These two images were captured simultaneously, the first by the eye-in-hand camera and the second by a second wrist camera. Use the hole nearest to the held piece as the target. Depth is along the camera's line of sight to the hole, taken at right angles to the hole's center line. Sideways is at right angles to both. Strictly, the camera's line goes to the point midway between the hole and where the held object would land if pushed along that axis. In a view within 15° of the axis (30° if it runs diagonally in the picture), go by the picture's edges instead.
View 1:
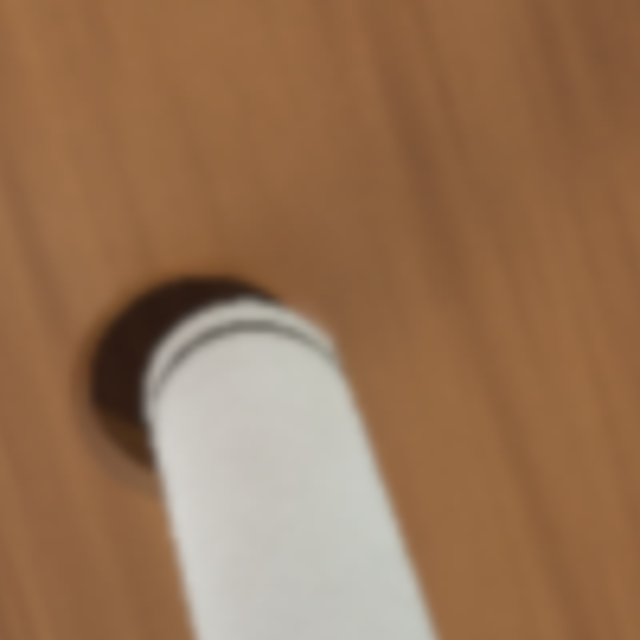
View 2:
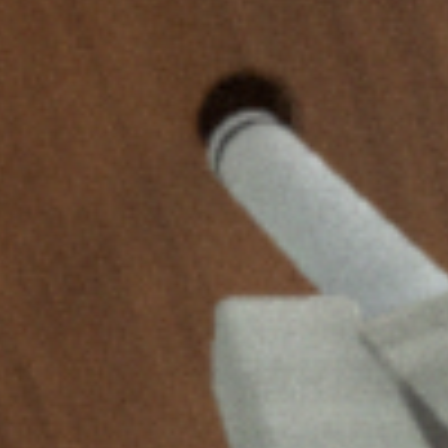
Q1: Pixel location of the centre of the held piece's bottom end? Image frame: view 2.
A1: (248, 151)
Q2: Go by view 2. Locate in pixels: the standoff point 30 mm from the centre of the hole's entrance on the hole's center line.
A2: (330, 241)
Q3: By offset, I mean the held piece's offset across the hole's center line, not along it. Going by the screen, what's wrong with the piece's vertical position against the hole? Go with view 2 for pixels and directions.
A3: It's low
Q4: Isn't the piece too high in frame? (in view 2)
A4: No
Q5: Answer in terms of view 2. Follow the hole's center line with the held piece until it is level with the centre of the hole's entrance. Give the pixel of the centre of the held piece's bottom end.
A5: (238, 135)
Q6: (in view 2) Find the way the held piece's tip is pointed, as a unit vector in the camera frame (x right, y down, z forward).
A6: [-0.15, -0.29, 0.95]
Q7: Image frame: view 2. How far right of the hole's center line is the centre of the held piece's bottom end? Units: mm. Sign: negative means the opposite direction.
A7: -0.7
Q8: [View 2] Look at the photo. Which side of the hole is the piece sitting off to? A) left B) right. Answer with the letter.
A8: A
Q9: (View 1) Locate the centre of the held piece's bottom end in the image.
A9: (245, 393)
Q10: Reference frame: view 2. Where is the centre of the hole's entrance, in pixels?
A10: (246, 122)
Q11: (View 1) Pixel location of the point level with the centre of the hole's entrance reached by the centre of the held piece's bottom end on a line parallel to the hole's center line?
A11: (224, 356)
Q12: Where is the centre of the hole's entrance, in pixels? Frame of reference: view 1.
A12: (204, 384)
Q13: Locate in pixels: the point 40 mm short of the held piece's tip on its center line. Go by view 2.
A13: (424, 327)
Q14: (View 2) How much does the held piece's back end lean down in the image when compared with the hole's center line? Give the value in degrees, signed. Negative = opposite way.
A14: 0
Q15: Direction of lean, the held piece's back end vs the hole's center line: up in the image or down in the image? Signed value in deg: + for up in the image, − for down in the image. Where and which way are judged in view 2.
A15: 0
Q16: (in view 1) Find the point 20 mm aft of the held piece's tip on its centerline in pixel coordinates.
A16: (298, 581)
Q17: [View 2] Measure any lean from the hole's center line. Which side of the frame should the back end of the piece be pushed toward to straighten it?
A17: Left
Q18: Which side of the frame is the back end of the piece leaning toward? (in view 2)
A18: Right
